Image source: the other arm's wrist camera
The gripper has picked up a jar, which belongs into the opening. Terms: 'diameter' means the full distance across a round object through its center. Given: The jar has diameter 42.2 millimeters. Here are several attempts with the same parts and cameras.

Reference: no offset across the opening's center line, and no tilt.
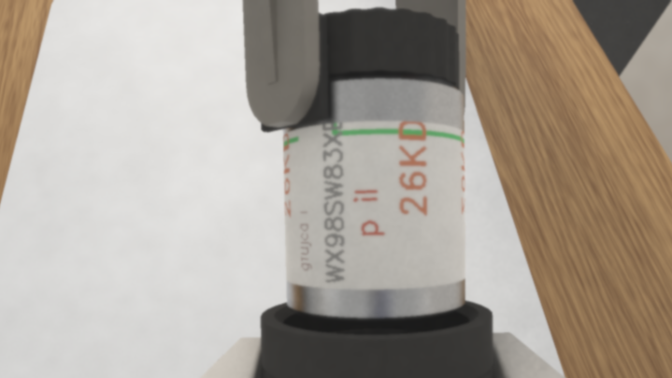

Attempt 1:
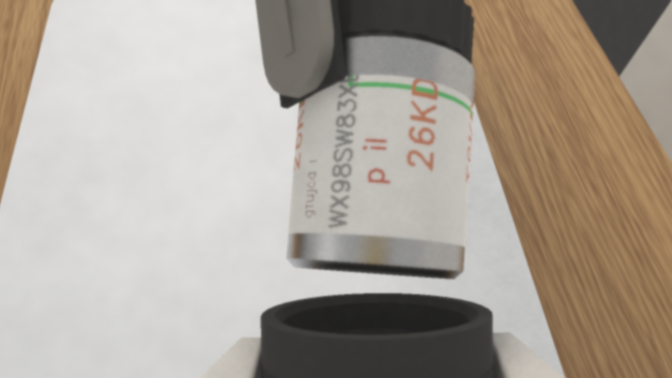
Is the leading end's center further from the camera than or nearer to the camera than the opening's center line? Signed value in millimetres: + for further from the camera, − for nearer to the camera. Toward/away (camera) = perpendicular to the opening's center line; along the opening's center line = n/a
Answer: 0.5
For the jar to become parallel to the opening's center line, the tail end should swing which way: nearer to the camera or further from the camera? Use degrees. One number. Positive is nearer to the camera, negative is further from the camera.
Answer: 6
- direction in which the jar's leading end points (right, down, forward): [-0.07, 0.99, -0.07]

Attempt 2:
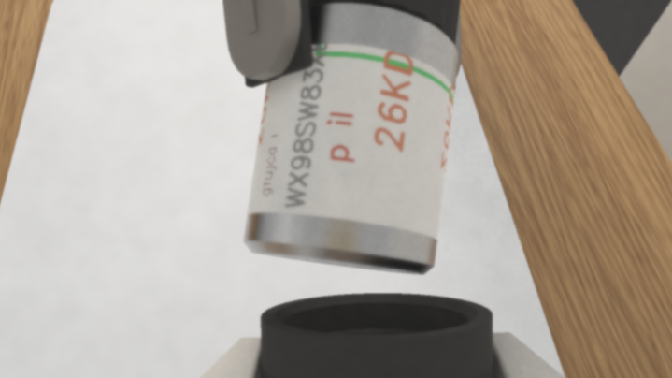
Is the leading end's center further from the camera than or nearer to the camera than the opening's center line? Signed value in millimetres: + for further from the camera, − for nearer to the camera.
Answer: -8.3
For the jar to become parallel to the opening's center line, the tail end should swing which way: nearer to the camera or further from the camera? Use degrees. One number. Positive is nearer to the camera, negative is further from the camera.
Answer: 7
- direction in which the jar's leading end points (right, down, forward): [-0.13, 0.99, -0.09]

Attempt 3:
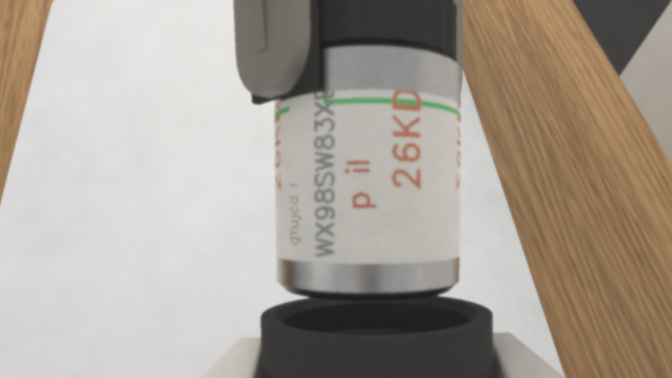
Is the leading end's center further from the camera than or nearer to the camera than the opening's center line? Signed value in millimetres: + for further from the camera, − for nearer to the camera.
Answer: -2.6
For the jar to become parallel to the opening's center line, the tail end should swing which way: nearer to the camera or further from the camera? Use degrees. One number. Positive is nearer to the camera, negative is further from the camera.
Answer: 0
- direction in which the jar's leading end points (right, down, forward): [0.00, 1.00, 0.05]

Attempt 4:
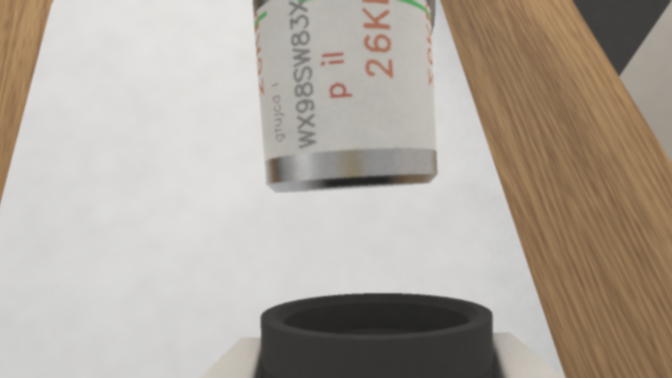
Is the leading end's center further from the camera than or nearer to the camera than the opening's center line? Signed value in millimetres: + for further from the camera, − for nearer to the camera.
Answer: 5.8
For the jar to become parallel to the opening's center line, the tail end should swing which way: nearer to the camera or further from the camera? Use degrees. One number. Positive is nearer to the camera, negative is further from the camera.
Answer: -2
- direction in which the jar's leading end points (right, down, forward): [0.06, 0.99, 0.08]

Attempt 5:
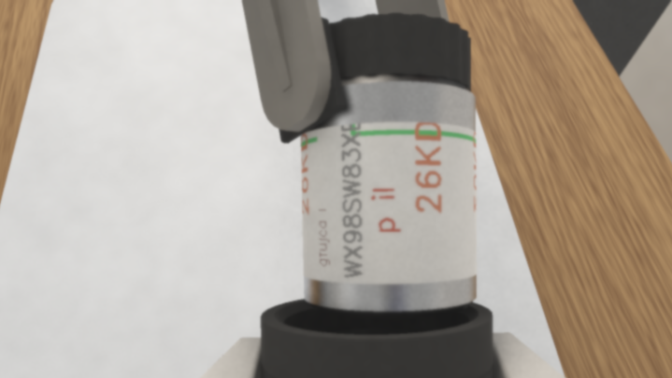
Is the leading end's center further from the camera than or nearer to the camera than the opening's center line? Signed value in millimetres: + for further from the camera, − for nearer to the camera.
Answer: 4.1
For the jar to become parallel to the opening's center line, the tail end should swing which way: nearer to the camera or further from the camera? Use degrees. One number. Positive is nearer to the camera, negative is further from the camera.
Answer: 0
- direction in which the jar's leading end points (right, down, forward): [0.02, 1.00, 0.04]

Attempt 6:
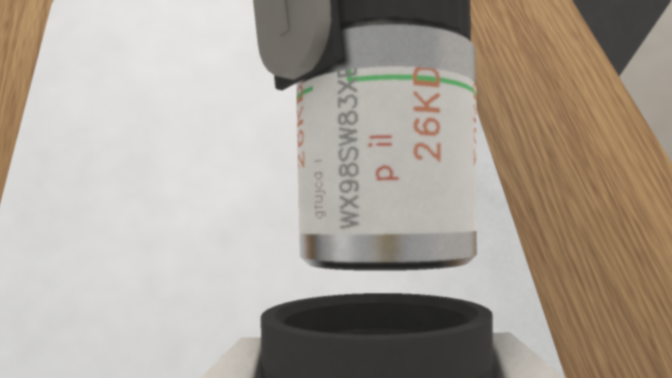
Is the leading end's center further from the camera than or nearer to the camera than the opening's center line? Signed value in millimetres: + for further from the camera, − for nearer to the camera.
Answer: 1.4
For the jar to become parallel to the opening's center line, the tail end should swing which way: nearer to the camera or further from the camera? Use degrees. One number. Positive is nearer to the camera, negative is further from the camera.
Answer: 0
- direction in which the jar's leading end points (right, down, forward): [0.02, 1.00, 0.04]

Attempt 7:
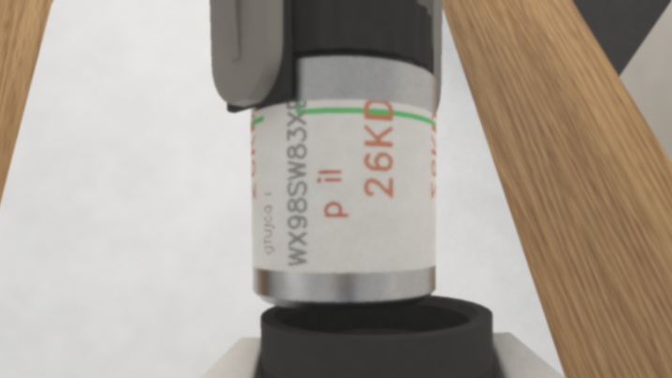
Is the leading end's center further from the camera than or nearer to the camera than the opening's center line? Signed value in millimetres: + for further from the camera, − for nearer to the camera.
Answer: -2.8
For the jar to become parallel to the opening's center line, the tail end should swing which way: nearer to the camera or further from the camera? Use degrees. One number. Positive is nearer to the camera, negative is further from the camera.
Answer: 1
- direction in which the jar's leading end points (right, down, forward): [0.00, 1.00, 0.03]
